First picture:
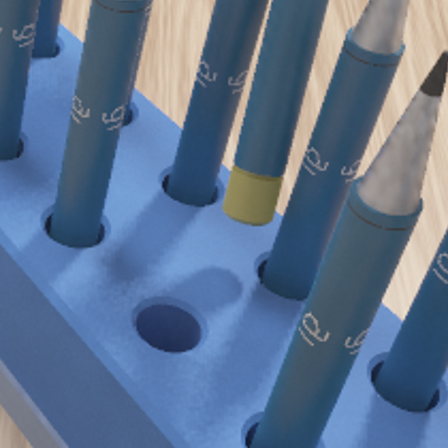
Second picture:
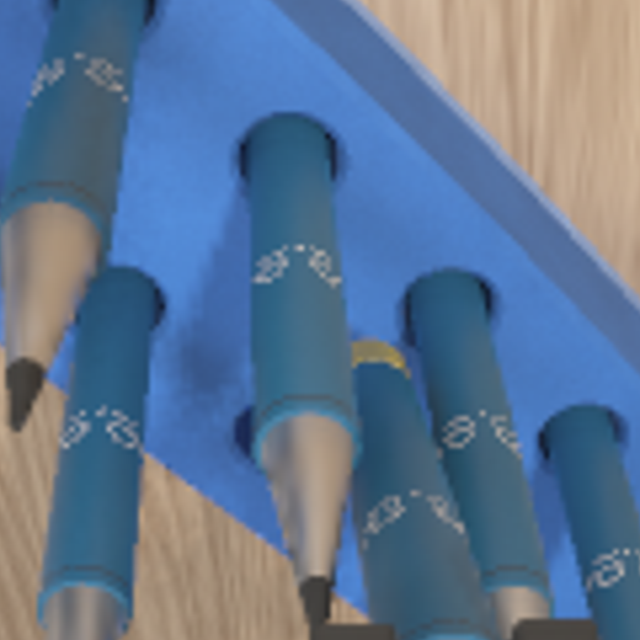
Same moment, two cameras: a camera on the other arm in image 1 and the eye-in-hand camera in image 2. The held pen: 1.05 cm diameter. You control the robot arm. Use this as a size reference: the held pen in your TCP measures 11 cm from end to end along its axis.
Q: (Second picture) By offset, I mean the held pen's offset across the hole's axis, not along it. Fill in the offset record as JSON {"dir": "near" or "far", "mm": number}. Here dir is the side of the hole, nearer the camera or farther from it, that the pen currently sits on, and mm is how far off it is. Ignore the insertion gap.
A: {"dir": "near", "mm": 21}
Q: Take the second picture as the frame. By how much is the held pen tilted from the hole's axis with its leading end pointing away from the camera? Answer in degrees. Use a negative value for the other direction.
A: 20.3
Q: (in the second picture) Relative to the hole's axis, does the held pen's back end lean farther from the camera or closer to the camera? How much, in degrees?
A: 20.3° closer
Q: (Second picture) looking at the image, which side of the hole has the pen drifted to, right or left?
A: right
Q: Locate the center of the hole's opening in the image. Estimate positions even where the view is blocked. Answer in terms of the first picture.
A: [169, 324]
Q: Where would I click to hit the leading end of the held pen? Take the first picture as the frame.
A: [246, 218]
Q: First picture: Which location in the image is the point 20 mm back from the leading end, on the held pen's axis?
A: [269, 124]
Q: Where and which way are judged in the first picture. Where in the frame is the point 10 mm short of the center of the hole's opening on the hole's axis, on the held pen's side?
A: [180, 287]
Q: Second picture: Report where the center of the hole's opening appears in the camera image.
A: [278, 438]
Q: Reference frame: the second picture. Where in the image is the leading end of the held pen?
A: [367, 375]
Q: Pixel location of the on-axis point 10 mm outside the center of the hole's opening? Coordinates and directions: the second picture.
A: [280, 482]
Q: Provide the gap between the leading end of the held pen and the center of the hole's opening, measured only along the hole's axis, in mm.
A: 13
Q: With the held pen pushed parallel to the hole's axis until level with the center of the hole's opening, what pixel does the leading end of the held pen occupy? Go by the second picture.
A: [360, 318]
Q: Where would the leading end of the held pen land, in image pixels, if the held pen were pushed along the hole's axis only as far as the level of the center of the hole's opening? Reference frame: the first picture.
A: [231, 264]
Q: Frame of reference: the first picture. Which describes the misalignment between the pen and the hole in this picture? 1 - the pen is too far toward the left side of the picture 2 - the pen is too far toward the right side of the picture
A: 2
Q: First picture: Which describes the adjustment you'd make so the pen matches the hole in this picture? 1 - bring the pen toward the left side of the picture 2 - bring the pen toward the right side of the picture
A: 1
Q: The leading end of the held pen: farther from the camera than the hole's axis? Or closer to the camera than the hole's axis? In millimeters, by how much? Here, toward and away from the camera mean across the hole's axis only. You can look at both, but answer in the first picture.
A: 23 mm farther
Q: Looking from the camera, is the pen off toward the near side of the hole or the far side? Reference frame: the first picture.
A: Far side
